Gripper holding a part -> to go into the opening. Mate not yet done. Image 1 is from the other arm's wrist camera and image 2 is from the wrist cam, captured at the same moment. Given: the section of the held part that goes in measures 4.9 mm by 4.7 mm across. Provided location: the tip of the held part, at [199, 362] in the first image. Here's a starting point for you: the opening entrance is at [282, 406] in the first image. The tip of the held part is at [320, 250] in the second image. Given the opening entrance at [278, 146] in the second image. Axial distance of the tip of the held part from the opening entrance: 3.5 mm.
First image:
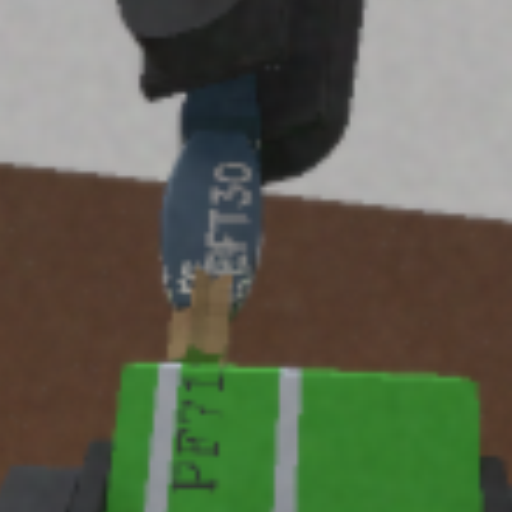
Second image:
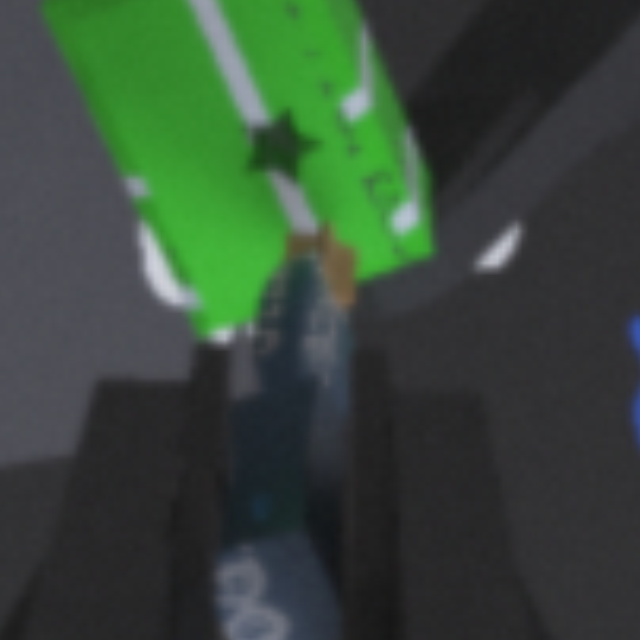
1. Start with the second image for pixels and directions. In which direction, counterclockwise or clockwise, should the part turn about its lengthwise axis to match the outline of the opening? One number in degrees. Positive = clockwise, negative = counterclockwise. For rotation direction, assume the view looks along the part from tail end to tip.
0

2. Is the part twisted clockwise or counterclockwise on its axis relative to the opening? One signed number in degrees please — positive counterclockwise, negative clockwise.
0

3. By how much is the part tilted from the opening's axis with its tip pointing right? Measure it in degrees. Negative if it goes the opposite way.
3

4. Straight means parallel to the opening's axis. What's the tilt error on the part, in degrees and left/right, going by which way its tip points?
3° right

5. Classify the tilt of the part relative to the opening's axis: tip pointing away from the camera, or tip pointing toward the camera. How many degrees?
toward, 1 deg

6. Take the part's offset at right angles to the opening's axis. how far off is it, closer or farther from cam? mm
farther, 6 mm

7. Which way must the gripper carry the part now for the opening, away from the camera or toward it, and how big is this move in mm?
Toward the camera, 6 mm.
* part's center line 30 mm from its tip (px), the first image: [223, 99]
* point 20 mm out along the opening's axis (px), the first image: [292, 209]
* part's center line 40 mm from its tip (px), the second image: [275, 588]
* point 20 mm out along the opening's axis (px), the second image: [269, 272]
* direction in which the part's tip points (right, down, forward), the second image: [0.04, -0.43, 0.90]
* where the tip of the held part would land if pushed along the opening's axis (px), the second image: [320, 228]
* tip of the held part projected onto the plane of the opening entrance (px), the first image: [196, 400]
